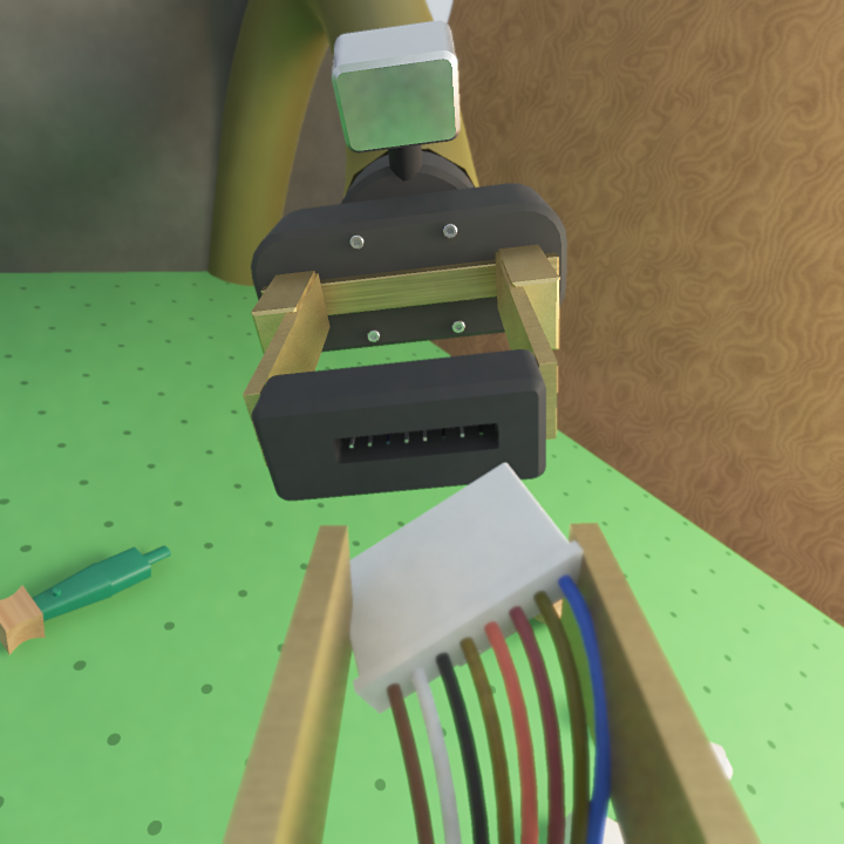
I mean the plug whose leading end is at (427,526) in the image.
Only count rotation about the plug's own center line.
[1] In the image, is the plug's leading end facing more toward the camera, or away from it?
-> away
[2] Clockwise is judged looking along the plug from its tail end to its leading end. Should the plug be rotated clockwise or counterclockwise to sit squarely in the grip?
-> clockwise
